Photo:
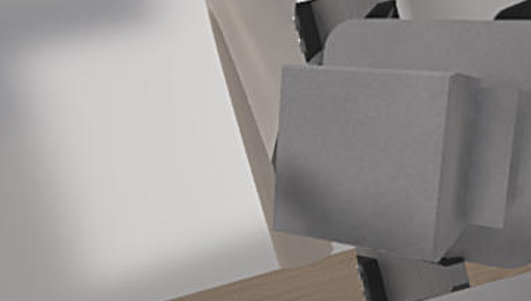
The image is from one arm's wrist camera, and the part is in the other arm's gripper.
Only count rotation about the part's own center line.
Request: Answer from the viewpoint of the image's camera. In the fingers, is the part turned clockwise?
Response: yes
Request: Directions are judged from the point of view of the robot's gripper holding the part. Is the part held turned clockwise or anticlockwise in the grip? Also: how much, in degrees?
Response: anticlockwise, 20 deg
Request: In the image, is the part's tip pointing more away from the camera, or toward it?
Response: toward
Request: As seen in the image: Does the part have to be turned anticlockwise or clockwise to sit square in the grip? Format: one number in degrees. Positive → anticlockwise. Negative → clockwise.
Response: +20
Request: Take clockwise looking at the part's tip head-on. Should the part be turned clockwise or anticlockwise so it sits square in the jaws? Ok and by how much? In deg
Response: anticlockwise, 20 deg
